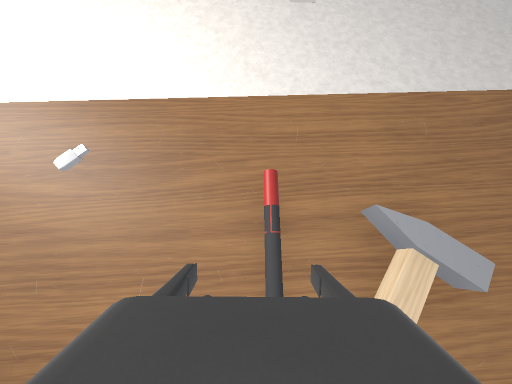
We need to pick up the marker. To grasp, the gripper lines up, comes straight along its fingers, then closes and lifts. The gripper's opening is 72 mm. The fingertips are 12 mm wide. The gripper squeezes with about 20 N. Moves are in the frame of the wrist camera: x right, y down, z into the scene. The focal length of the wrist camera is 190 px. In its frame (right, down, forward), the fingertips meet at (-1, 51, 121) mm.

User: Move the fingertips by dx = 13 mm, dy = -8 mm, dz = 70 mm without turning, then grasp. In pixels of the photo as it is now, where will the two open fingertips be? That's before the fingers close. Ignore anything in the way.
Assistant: (231, 234) and (303, 235)

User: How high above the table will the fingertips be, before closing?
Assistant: 8 mm

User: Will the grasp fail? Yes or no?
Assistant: No

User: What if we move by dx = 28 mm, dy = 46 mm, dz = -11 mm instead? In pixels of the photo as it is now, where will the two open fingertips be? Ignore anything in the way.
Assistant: (240, 360) and (363, 360)

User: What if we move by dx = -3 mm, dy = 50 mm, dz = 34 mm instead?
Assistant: (207, 315) and (295, 316)

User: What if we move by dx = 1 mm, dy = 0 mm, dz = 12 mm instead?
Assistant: (203, 264) and (306, 265)

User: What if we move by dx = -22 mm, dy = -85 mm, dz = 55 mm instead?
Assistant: (192, 153) and (270, 155)

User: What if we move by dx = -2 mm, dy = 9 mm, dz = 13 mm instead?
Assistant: (199, 276) and (301, 277)

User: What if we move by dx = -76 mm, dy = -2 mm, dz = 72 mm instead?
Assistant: (143, 239) and (215, 240)

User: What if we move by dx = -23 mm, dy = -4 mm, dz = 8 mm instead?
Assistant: (167, 261) and (274, 262)

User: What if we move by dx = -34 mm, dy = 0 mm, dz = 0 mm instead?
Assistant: (144, 272) and (257, 273)
